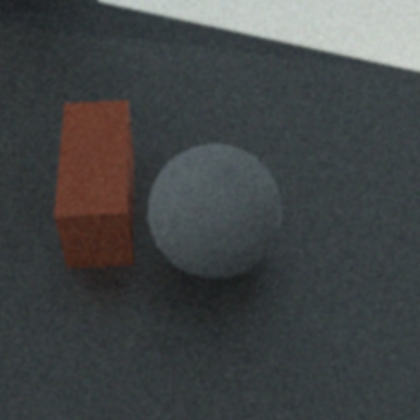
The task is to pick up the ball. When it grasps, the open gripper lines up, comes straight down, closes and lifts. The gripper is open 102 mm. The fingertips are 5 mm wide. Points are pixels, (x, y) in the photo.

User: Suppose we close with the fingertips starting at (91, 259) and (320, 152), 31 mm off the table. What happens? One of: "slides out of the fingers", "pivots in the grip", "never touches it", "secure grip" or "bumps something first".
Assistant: secure grip
